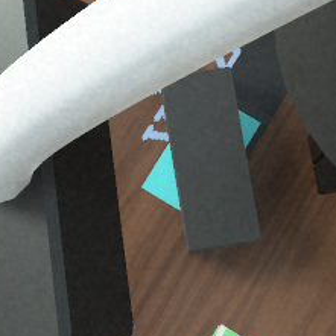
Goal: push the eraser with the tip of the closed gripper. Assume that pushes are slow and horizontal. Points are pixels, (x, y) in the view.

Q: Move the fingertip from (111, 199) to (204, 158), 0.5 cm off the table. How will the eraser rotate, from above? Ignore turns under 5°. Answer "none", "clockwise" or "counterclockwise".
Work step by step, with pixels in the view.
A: In the view, it goes mostly right.
The center of mass is at (208, 160).
The push's line passes through the center of mass.
Pushing right, through the center of mass, slides it with almost no turn.
Answer: none
